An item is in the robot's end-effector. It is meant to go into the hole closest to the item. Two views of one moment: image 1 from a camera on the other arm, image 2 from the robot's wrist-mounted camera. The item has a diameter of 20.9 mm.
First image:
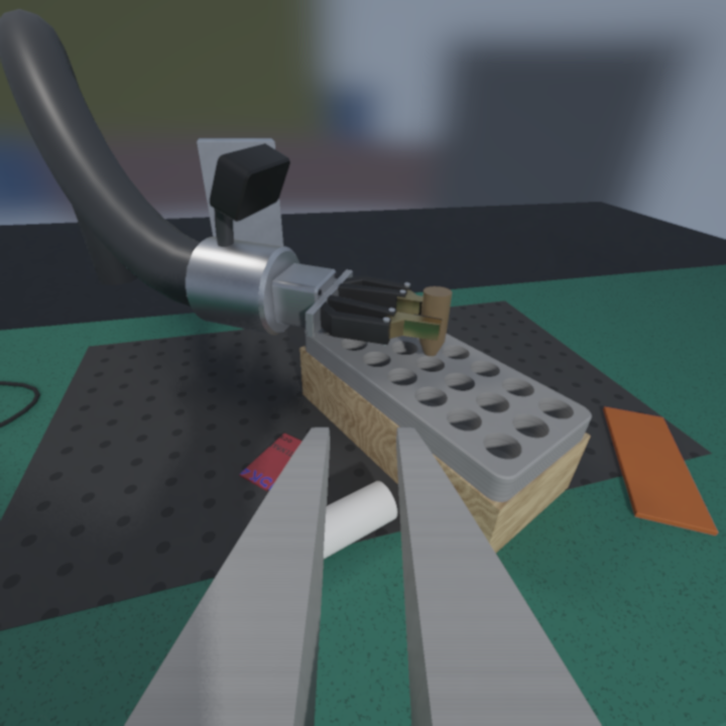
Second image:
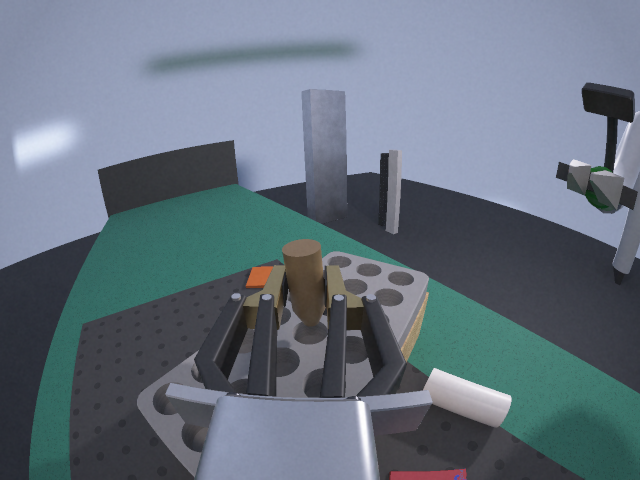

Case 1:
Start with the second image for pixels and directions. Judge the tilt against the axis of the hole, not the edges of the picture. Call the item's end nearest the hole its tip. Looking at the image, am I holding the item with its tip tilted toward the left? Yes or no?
No
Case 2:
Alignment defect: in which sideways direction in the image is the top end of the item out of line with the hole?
Left
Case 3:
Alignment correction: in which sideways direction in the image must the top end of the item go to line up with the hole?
Right
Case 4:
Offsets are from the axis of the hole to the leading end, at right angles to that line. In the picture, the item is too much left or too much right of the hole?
Too much right
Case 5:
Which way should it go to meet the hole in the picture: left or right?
Left
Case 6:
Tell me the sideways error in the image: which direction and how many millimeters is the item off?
Right, 1.4 mm
